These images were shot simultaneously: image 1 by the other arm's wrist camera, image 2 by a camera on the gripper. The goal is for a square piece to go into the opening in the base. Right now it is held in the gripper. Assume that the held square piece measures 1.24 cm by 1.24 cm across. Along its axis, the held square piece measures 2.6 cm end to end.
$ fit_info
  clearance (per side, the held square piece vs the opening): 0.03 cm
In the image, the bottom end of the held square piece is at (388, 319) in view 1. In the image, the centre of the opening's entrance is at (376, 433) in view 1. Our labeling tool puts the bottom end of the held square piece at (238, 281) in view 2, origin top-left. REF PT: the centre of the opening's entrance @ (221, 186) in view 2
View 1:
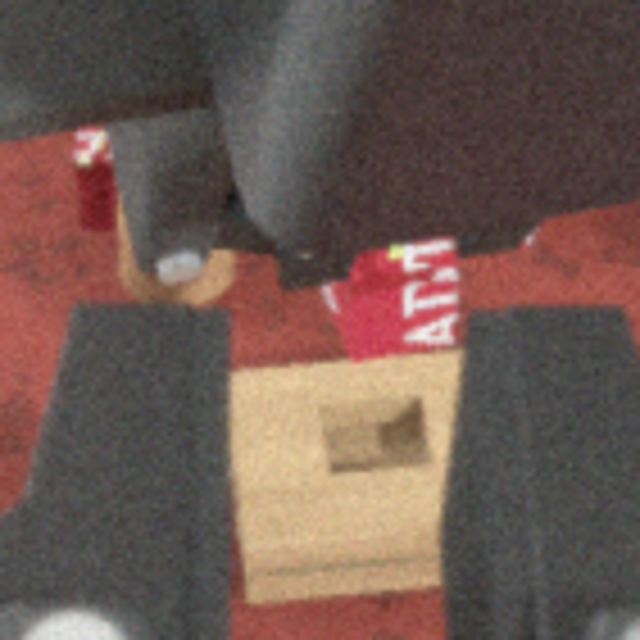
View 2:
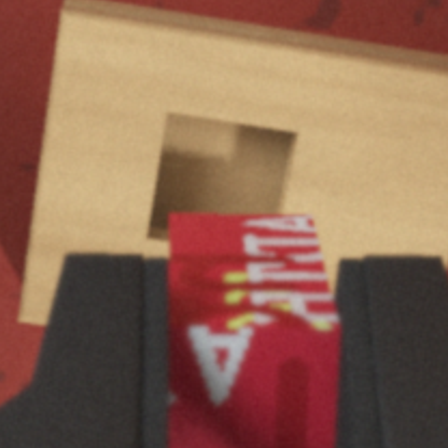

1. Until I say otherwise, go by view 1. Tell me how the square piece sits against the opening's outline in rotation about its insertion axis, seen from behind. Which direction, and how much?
Counterclockwise, 9 degrees
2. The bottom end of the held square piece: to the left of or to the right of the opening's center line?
Right
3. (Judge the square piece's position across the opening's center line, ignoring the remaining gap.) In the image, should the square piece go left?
Yes
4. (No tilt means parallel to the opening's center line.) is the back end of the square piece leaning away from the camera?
no
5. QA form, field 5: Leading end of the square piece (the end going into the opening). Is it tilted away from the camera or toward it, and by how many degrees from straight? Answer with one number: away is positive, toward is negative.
2°
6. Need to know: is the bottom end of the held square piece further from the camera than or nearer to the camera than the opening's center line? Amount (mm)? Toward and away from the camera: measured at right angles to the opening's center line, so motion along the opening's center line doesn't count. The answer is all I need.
Nearer, 3 mm
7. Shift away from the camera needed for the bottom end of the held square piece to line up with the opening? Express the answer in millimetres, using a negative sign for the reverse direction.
+3
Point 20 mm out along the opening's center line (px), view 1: (374, 311)
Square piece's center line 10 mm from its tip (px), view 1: (388, 255)
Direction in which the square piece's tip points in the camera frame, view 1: [0.06, 0.72, 0.69]
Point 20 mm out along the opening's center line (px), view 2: (229, 245)
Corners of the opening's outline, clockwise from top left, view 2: (167, 111), (298, 132), (274, 258), (146, 238)
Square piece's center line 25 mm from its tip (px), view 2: (251, 398)
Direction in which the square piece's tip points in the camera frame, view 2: [0.02, -0.37, 0.93]
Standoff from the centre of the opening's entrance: 21 mm
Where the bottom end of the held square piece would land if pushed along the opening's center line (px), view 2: (230, 215)
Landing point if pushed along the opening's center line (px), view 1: (389, 448)
